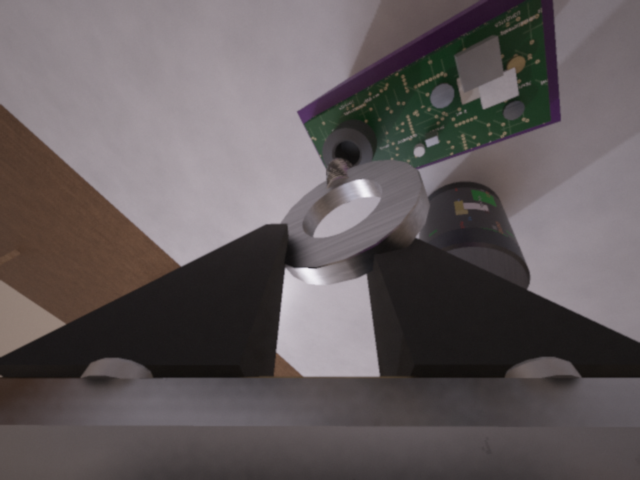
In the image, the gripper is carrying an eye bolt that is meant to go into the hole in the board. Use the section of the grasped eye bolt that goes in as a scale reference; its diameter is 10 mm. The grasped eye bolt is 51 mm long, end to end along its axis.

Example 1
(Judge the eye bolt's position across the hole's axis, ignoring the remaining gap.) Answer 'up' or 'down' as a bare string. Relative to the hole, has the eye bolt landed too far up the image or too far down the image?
down
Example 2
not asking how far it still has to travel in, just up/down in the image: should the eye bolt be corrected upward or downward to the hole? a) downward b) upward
b
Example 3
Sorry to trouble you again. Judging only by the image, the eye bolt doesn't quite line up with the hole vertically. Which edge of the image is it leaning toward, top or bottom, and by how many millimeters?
Bottom, 1.7 mm
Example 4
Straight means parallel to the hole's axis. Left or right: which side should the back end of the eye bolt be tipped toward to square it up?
Left
